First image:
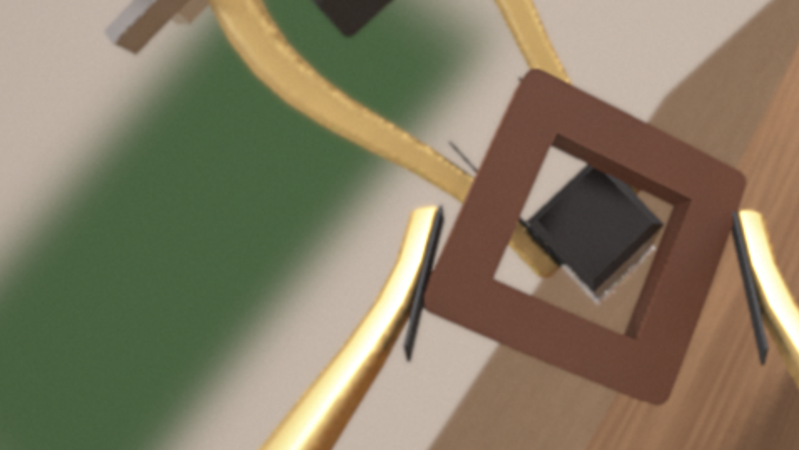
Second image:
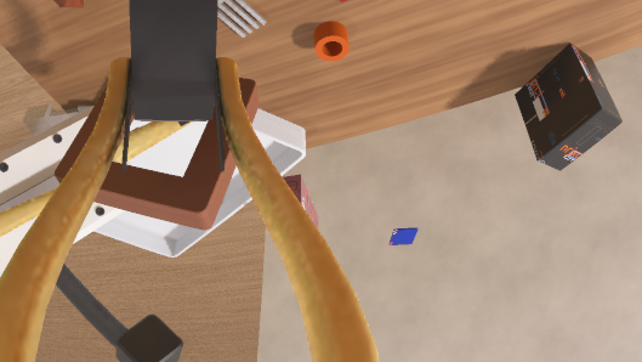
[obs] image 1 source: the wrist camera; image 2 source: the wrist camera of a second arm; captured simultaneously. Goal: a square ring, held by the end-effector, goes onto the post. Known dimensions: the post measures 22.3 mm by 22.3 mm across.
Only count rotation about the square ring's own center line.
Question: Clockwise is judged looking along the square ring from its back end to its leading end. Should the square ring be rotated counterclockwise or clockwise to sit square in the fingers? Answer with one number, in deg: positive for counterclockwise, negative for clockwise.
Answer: 22

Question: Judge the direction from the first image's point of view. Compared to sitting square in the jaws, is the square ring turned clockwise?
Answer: yes

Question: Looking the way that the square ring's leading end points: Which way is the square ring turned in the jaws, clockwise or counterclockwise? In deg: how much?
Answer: clockwise, 22°

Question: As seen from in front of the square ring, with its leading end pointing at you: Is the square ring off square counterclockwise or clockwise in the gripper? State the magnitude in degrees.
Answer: counterclockwise, 22°
